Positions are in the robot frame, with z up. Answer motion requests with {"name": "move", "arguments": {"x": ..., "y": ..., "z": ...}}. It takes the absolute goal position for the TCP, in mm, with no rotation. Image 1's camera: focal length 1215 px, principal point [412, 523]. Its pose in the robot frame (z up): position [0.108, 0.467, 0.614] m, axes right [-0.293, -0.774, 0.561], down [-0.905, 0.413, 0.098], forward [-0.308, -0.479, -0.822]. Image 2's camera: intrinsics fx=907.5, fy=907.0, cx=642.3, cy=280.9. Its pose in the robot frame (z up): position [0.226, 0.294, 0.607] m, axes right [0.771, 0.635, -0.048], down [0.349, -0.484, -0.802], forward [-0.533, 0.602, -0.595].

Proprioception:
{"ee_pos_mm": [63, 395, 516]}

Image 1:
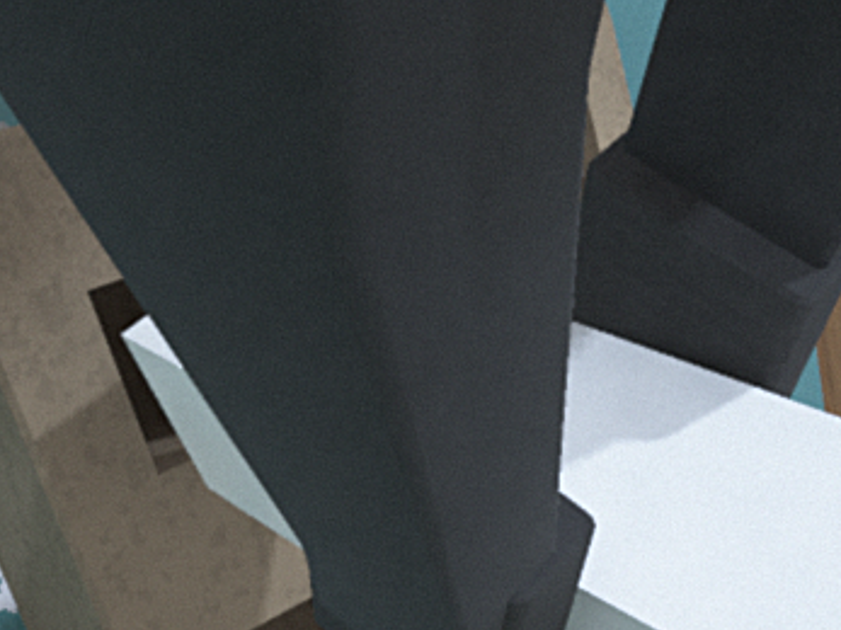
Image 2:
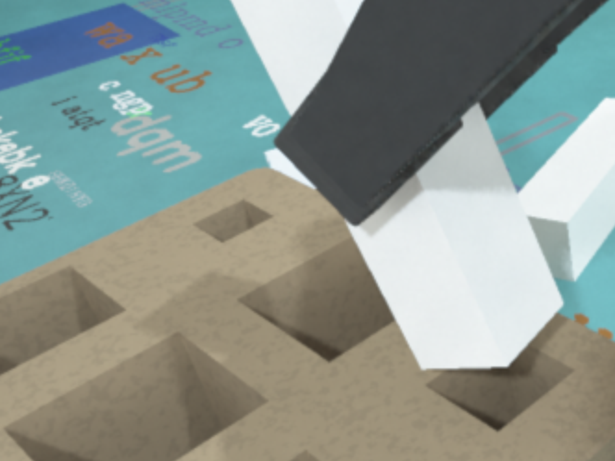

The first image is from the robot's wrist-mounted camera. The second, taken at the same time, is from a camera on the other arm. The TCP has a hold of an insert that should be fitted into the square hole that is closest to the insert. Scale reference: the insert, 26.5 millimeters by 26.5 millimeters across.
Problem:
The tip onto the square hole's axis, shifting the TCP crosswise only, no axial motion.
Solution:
{"name": "move", "arguments": {"x": 64, "y": 394, "z": 516}}
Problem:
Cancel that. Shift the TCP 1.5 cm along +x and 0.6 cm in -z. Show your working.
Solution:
Now at [63, 395, 516]
Move by [15, 0, -6]
x: 63 + 15 = 78
y: 395 + 0 = 395
z: 516 - 6 = 510
=> {"name": "move", "arguments": {"x": 78, "y": 395, "z": 510}}
